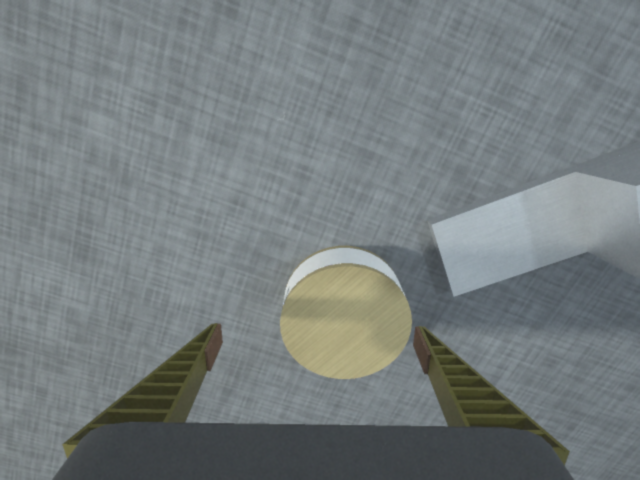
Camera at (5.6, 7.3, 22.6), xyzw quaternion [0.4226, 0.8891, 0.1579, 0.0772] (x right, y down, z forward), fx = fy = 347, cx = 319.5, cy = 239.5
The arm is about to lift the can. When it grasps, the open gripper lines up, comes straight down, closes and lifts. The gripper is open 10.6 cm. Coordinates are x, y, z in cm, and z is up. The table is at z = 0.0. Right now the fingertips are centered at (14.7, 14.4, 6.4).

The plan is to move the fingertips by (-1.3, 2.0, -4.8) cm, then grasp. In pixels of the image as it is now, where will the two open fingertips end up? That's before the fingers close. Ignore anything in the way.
(275, 294) and (429, 296)

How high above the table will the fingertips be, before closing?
1.6 cm

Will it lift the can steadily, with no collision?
Yes.
